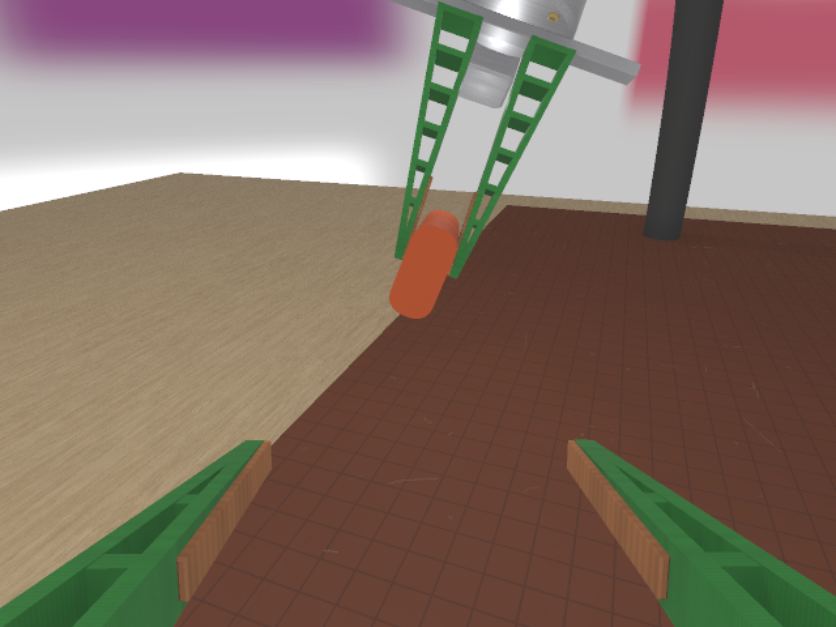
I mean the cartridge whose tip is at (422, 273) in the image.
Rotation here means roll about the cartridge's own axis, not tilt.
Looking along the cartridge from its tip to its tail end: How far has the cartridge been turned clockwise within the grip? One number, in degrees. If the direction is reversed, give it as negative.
3

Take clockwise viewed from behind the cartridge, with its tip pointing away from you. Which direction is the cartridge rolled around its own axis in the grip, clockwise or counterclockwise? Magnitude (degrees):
counterclockwise, 3 deg

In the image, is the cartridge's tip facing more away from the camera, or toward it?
toward

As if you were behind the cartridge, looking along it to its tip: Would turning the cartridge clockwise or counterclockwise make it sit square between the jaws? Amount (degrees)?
clockwise, 3 deg

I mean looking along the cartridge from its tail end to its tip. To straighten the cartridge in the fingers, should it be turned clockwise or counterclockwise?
clockwise
